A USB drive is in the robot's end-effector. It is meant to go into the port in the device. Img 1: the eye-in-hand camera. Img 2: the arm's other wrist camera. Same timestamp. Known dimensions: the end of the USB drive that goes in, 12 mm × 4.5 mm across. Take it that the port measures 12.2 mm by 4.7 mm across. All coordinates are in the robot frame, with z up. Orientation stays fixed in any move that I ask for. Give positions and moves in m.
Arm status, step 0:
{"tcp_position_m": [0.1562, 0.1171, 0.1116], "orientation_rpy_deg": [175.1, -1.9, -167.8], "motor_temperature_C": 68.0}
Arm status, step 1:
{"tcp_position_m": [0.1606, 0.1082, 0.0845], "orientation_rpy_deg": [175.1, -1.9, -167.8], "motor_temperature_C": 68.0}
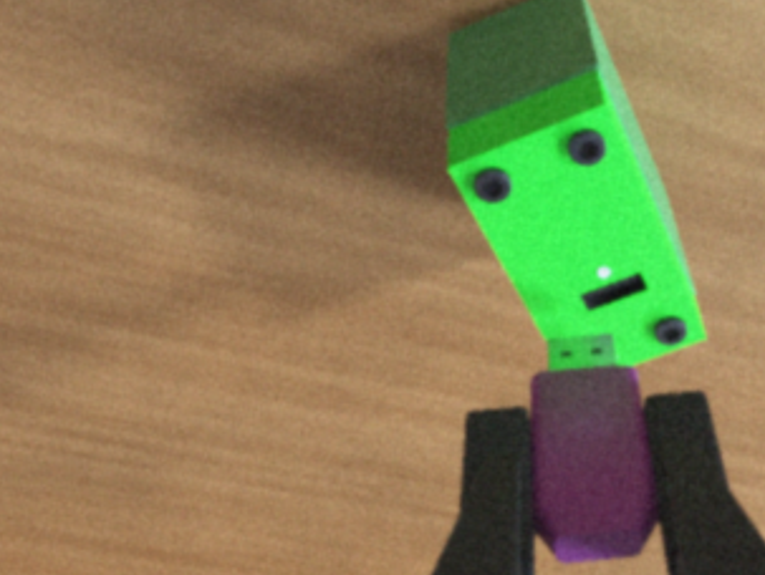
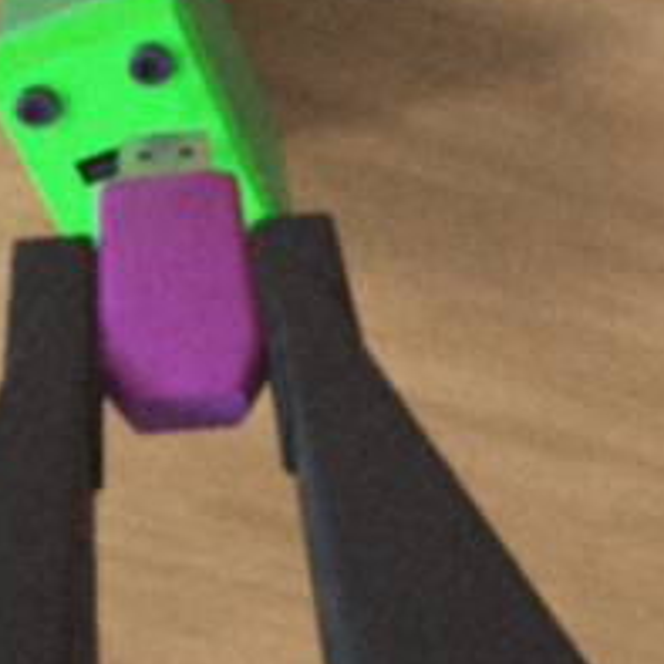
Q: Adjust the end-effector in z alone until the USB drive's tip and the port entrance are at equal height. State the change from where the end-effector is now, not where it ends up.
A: [0.0000, 0.0000, -0.0066]
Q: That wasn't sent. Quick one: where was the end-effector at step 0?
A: [0.1562, 0.1171, 0.1116]
